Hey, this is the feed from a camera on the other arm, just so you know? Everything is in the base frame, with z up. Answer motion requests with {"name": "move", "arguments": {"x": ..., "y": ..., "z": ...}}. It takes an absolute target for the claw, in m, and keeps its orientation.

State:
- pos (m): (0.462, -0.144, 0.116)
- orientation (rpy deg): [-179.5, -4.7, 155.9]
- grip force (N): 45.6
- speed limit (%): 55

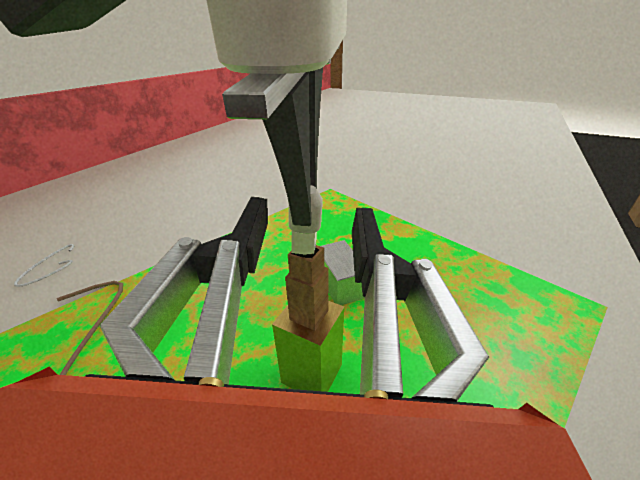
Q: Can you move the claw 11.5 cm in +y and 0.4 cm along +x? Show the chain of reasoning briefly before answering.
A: Now at (0.462, -0.144, 0.116)
Move by (0.004, 0.115, 0.000)
x: 0.462 + 0.004 = 0.466
y: -0.144 + 0.115 = -0.029
z: 0.116 + 0.000 = 0.116
So: {"name": "move", "arguments": {"x": 0.466, "y": -0.029, "z": 0.116}}

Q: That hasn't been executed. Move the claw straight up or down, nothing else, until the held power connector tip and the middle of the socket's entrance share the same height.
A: {"name": "move", "arguments": {"x": 0.462, "y": -0.144, "z": 0.113}}

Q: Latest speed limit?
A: 55%
